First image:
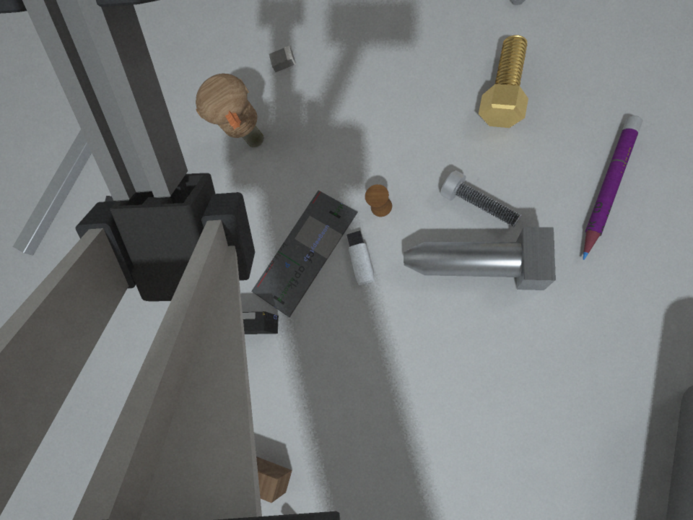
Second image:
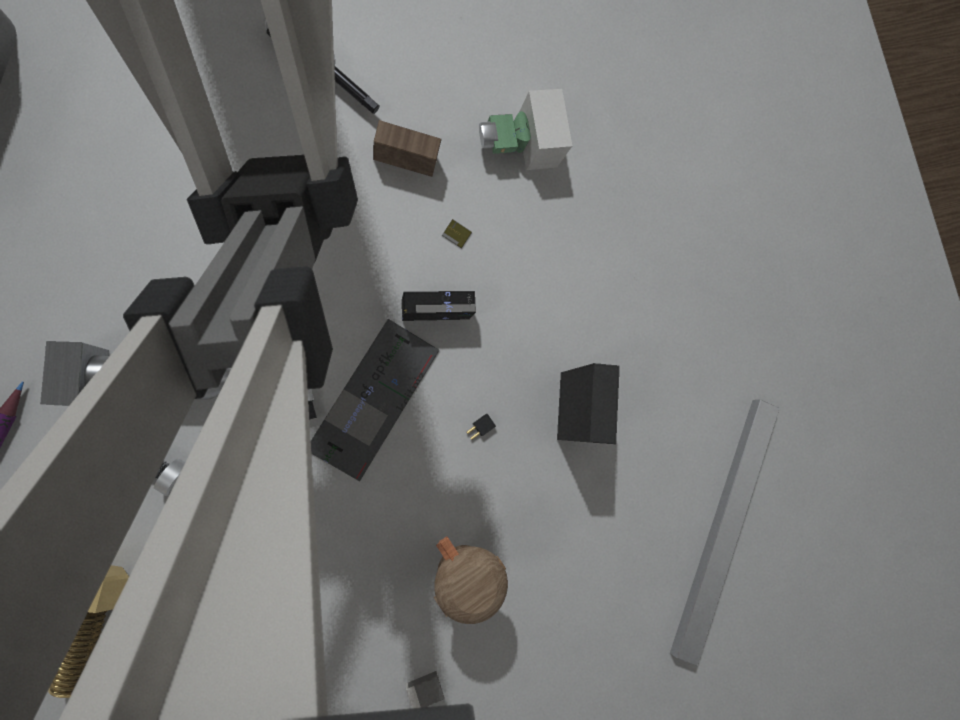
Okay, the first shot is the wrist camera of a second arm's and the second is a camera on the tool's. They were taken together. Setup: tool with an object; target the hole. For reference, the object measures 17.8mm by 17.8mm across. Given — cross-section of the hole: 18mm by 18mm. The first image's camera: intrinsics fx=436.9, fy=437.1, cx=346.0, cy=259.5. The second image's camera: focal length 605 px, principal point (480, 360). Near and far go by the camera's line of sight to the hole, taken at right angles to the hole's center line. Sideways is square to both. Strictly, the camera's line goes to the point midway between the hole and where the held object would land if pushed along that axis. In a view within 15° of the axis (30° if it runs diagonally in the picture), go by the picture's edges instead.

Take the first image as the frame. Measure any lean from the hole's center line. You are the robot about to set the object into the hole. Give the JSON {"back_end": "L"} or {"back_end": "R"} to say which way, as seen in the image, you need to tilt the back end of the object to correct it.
{"back_end": "R"}
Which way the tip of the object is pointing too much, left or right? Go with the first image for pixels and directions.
It points too much to the right.
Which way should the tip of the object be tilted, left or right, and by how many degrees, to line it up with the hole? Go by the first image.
Left, 2.3 degrees
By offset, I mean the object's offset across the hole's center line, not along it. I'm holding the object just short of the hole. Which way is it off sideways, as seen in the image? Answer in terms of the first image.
Left.
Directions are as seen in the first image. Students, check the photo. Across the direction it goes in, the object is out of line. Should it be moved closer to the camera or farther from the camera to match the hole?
Closer
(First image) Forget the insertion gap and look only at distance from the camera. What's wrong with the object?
Too far from the camera.
